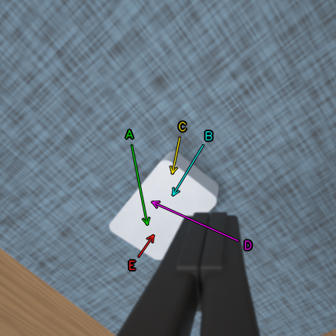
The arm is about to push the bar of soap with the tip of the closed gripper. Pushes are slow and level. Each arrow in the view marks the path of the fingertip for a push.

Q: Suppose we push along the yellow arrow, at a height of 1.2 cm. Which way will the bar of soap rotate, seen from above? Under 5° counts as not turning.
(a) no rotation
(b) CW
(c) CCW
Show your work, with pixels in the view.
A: The push goes from (179, 137) to (172, 173).
In the view, it goes mostly down.
The center of mass is at (165, 207).
The push's line passes through the center of mass.
Pushing down, through the center of mass, slides it with almost no turn.
Answer: a
